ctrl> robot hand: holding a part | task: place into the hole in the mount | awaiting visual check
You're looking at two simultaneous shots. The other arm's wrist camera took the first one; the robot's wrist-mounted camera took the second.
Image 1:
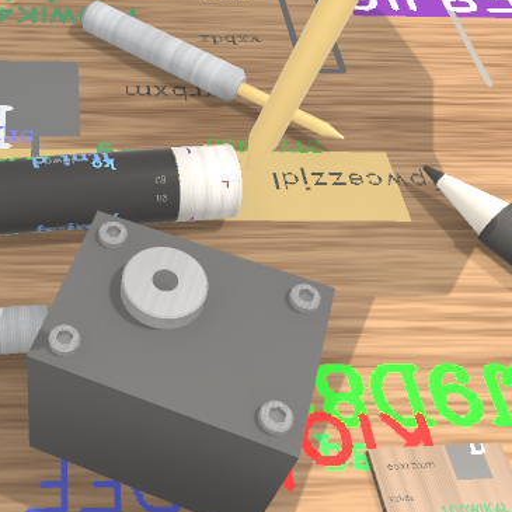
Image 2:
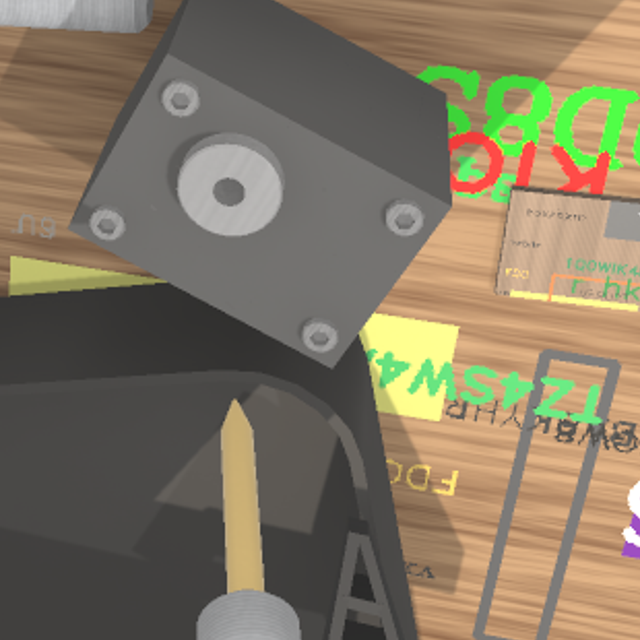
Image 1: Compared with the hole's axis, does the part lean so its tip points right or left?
Left
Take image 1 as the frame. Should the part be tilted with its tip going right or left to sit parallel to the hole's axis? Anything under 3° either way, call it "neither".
Right
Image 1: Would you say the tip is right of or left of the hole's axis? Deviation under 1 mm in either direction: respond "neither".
Right
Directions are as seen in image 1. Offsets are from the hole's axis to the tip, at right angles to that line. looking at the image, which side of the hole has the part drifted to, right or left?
right
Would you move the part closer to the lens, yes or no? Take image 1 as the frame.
No
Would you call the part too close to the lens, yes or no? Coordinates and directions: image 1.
Yes
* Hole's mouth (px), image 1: (165, 280)
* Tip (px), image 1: (247, 168)
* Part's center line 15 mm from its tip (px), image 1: (286, 97)
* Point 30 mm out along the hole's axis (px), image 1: (186, 181)
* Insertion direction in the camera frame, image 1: [-0.03, 0.65, 0.76]
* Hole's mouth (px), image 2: (228, 192)
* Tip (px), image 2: (234, 401)
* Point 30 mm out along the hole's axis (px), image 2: (203, 295)
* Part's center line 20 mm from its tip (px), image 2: (241, 507)
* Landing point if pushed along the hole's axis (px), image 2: (265, 240)
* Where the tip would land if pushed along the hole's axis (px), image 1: (204, 315)
